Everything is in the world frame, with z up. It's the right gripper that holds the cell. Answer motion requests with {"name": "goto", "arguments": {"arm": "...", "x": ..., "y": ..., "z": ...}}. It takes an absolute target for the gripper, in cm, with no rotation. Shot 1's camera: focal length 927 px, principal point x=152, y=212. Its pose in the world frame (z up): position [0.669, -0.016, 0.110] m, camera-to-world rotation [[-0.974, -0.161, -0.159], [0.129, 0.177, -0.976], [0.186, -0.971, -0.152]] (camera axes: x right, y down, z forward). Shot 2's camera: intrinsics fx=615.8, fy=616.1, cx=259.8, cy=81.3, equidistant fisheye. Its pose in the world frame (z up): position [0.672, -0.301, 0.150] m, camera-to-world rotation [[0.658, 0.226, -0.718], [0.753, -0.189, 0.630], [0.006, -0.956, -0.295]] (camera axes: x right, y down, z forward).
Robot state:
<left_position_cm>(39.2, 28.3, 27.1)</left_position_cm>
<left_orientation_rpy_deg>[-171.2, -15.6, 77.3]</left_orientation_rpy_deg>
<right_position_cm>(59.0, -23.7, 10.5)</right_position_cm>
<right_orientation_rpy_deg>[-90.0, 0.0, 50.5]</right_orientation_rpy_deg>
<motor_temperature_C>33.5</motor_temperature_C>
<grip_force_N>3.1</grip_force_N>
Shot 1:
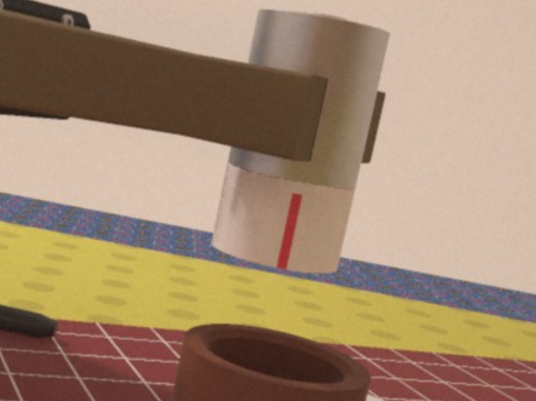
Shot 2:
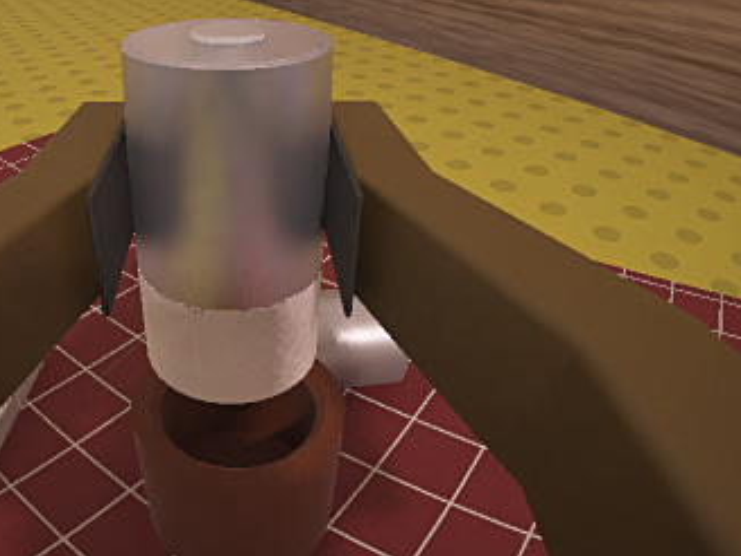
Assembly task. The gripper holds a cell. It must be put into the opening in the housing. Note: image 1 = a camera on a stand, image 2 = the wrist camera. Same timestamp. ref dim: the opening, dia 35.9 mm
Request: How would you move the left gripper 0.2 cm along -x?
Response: {"name": "goto", "arguments": {"arm": "left", "x": 39.0, "y": 28.3, "z": 27.1}}
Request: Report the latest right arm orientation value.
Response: [-90.0, 0.0, 50.5]
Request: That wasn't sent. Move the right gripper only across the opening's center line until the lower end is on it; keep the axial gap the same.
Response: {"name": "goto", "arguments": {"arm": "right", "x": 58.5, "y": -23.2, "z": 10.5}}
